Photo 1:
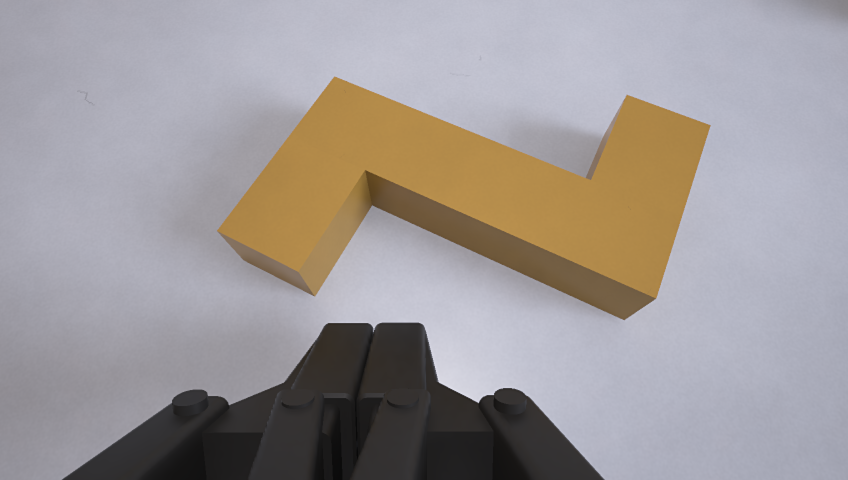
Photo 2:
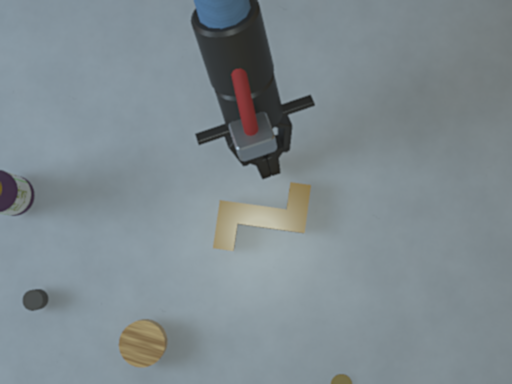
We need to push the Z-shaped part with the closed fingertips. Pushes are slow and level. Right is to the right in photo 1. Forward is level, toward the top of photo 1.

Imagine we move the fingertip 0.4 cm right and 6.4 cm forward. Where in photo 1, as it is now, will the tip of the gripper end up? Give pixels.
[399, 129]

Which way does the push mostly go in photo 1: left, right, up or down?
up

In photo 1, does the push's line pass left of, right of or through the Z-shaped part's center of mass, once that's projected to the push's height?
Left of it

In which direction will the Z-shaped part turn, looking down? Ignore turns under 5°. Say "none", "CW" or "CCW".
CW

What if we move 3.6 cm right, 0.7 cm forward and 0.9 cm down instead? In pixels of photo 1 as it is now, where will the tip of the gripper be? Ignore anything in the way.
[530, 348]

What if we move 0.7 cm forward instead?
[376, 342]

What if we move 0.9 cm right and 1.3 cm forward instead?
[418, 316]

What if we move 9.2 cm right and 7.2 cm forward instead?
[719, 109]
